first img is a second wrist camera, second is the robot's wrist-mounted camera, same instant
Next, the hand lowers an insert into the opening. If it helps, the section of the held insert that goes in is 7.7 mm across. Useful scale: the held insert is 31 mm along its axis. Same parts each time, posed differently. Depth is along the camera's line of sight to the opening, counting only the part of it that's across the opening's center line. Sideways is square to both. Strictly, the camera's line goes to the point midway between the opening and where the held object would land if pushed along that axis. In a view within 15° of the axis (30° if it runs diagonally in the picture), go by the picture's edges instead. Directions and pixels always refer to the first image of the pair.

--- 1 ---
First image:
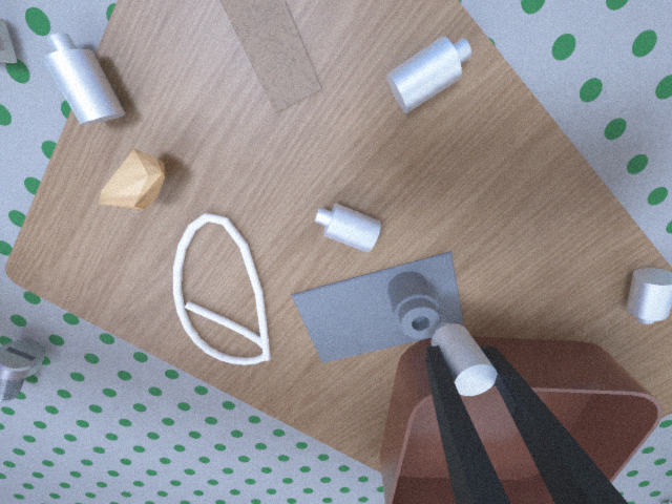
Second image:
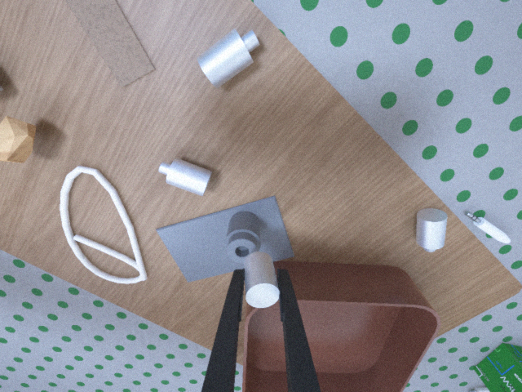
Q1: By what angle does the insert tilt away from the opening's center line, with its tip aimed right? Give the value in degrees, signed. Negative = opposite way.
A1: -6
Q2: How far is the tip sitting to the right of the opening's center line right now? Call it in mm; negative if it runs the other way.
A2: 9.0
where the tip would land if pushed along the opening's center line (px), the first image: [440, 323]

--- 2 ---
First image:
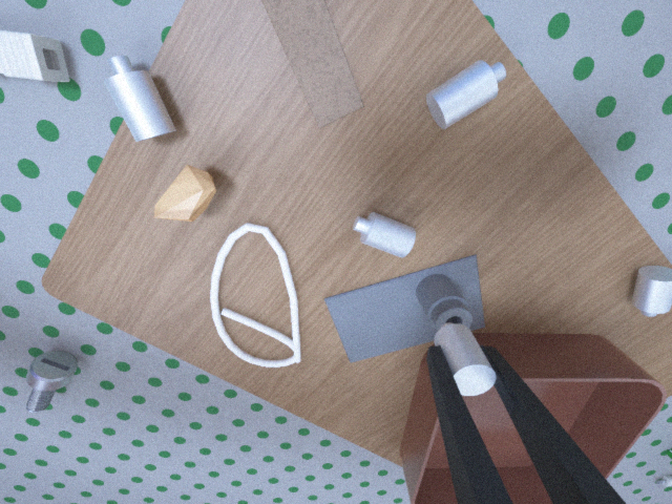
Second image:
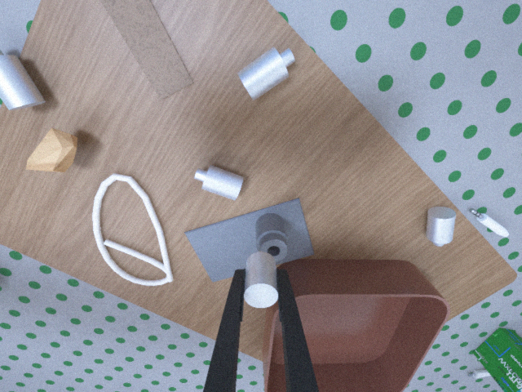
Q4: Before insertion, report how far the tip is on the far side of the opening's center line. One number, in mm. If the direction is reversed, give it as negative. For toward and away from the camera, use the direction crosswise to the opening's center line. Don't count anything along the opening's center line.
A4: -11.4
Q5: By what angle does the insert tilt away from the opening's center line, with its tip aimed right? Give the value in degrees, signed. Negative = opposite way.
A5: 2
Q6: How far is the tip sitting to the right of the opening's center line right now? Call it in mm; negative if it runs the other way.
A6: -4.0
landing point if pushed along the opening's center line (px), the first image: [438, 312]

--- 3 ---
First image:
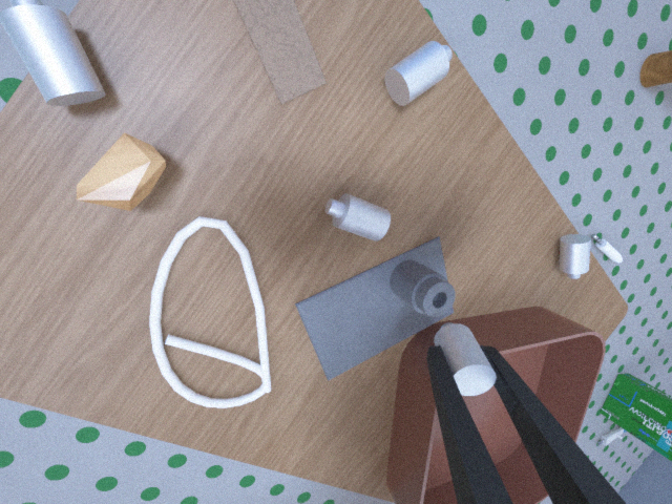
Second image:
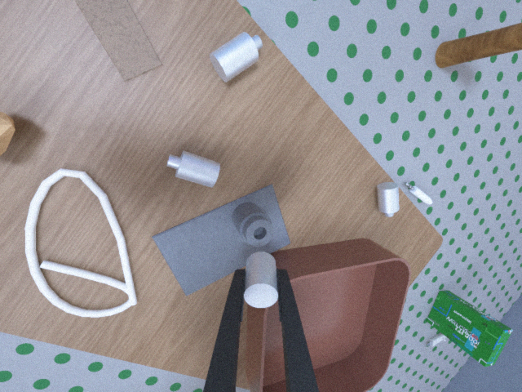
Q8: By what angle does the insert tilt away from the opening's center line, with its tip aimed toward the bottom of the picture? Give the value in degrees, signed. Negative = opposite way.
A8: -19
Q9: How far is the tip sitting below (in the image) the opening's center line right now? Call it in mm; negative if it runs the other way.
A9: 9.2
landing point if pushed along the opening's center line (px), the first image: [432, 316]
